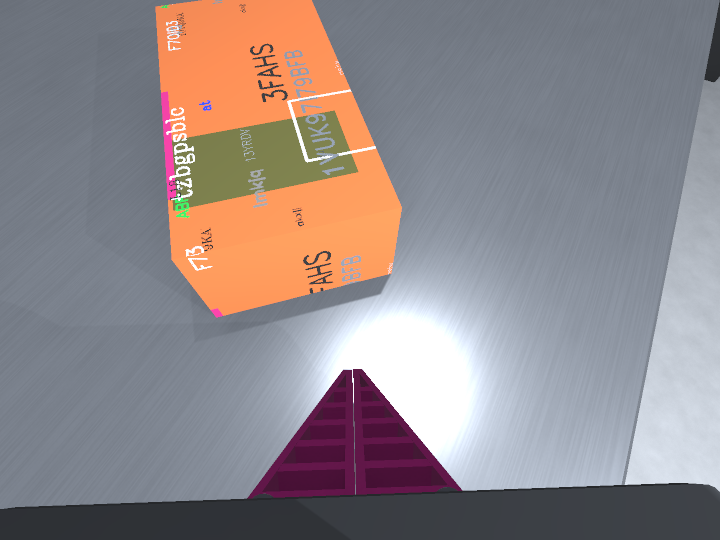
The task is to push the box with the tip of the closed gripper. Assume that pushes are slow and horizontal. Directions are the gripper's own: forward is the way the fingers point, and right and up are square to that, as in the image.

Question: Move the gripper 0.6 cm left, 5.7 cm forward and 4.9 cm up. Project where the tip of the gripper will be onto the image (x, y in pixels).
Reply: (335, 212)

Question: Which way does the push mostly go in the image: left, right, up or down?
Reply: up

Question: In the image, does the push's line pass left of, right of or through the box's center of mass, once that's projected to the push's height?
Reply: Right of it

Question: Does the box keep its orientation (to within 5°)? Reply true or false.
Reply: false

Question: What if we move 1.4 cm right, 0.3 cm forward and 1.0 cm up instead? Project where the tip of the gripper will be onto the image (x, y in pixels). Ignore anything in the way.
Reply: (392, 357)

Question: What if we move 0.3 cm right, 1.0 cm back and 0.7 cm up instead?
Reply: (361, 390)
